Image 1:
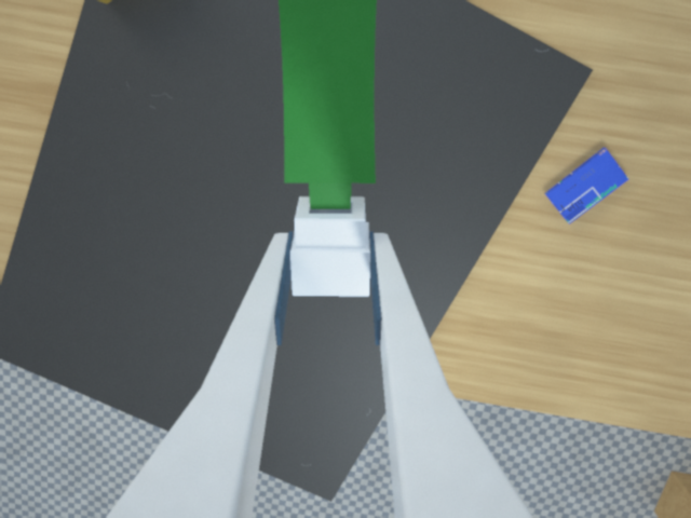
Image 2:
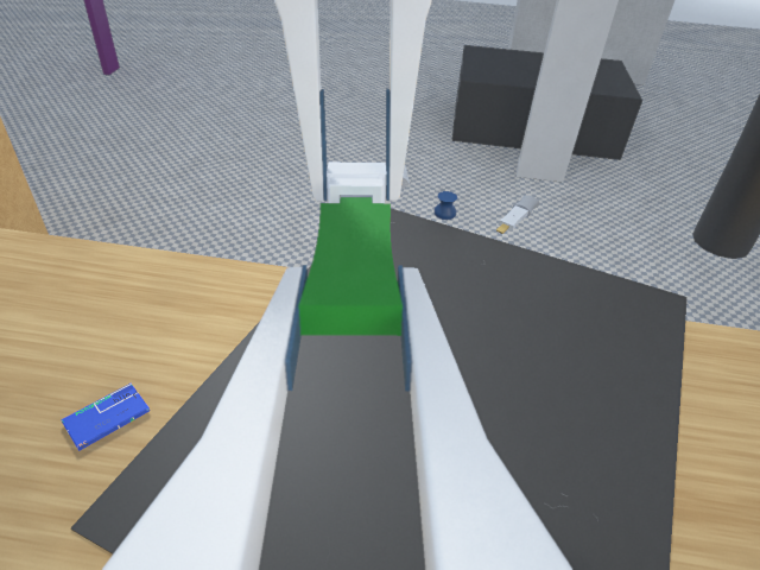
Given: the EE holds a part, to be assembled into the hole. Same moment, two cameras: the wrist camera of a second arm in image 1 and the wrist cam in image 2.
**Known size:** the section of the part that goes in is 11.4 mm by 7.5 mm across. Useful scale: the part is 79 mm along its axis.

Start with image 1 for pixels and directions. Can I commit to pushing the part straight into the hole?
Yes. It's lined up and straight, so push it straight in.

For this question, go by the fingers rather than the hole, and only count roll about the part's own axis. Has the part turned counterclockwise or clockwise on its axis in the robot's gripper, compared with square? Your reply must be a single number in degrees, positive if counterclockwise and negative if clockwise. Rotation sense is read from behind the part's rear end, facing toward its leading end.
0.0
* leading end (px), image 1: [330, 203]
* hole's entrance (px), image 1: [330, 207]
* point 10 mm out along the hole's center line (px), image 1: [330, 174]
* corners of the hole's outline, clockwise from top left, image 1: [311, 201], [351, 201], [351, 213], [309, 213]
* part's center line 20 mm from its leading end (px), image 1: [329, 134]
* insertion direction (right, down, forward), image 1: [0.00, 0.86, 0.51]
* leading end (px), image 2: [356, 206]
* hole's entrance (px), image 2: [356, 205]
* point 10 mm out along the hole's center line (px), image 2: [355, 215]
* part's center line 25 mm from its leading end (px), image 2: [354, 233]
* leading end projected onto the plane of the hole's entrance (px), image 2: [356, 205]
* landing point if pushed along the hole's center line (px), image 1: [330, 207]

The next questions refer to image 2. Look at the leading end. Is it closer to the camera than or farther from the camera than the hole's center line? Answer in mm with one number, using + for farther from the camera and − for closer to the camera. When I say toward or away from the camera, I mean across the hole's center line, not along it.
0.0
